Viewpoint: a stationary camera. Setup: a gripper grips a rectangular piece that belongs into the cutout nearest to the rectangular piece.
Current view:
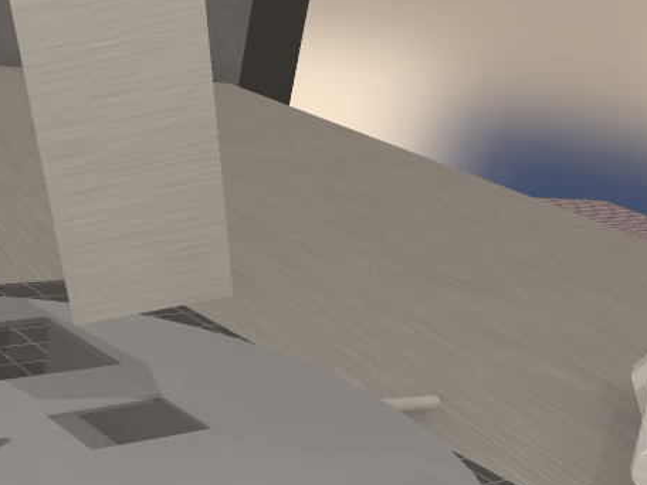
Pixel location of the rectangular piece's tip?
[147, 290]

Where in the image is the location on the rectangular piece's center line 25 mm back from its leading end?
[134, 201]

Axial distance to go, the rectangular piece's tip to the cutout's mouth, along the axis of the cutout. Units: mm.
39.7 mm

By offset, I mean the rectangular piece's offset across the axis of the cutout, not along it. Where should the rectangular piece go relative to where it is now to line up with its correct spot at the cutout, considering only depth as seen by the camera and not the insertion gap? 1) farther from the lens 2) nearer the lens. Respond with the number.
1

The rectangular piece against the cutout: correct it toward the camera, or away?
away

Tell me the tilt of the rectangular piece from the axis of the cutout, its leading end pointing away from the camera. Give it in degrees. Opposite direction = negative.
12

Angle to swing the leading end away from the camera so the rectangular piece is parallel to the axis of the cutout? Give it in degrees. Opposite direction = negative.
-12

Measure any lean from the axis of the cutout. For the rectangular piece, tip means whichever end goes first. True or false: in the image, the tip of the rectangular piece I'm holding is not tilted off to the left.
True

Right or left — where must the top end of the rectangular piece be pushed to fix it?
It must be pushed to the right.

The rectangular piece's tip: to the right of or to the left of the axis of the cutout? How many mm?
0.4 mm left

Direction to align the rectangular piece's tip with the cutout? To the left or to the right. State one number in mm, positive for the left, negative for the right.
-0.4

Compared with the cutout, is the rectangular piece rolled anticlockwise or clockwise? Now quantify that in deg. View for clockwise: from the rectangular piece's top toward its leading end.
29° clockwise

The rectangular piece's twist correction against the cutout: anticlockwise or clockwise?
The twist correction is anticlockwise.
